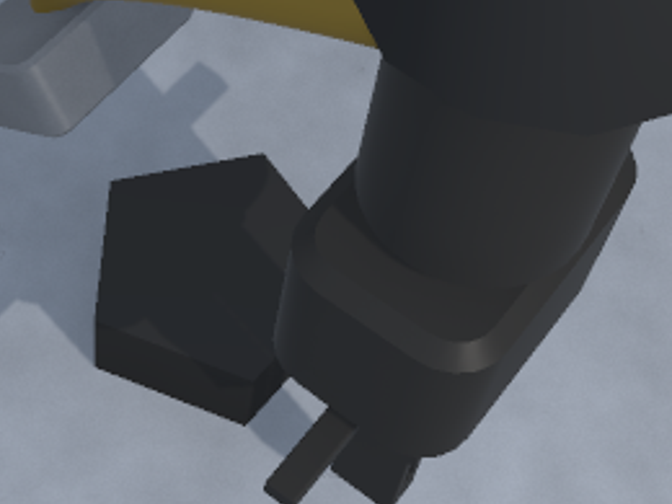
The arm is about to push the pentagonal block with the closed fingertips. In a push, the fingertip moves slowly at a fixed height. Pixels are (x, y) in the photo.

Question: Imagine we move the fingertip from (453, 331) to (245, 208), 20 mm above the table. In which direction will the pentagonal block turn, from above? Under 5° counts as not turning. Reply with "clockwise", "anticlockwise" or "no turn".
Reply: anticlockwise
